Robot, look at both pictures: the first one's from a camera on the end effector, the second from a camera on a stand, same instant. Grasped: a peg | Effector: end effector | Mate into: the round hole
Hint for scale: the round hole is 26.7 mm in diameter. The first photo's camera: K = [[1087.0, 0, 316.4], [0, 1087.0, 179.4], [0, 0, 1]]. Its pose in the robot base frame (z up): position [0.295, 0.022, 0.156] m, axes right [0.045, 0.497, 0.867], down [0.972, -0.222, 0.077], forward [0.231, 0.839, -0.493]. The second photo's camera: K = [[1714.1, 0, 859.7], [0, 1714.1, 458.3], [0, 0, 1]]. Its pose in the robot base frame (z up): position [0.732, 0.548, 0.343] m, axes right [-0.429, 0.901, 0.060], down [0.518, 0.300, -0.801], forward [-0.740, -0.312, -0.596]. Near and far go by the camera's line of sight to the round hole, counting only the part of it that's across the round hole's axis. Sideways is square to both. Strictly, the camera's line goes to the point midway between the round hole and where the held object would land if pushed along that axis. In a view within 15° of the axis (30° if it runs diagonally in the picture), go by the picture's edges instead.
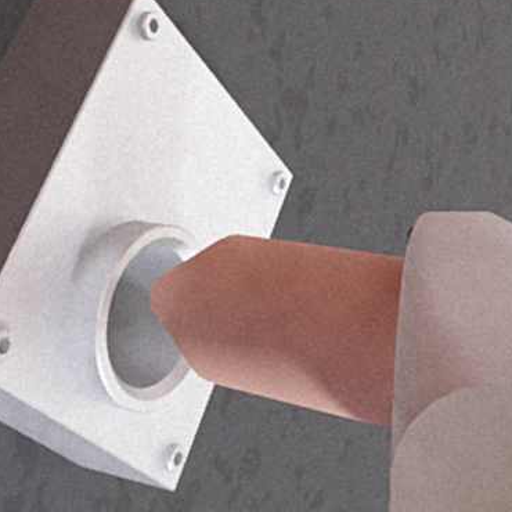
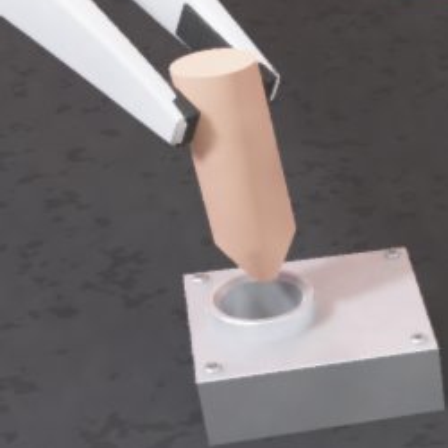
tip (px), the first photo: (165, 295)
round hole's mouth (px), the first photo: (160, 318)
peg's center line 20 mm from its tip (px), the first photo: (250, 312)
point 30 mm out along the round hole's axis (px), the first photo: (299, 343)
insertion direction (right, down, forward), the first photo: [-0.87, -0.08, 0.49]
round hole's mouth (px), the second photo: (260, 295)
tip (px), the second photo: (265, 276)
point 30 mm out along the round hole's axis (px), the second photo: (247, 215)
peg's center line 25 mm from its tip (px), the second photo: (249, 208)
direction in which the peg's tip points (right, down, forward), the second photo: [0.03, 0.84, 0.54]
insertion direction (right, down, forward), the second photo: [-0.06, 0.80, 0.60]
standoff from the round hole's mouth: 3.5 mm
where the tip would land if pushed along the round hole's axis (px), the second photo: (267, 285)
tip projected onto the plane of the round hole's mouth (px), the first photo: (150, 293)
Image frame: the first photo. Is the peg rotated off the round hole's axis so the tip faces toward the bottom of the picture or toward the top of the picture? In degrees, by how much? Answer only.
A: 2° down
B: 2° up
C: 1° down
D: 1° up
B
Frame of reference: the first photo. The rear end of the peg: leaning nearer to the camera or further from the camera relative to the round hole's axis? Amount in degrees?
6° nearer
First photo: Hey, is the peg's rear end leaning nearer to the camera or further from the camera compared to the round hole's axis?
nearer
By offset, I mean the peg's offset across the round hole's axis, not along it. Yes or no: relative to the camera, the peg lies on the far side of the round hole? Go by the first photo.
No
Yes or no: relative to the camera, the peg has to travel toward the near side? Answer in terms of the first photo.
No
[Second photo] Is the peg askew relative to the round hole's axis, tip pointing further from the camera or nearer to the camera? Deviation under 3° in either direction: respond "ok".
nearer
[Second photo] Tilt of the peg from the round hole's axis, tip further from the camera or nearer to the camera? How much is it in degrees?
6° nearer
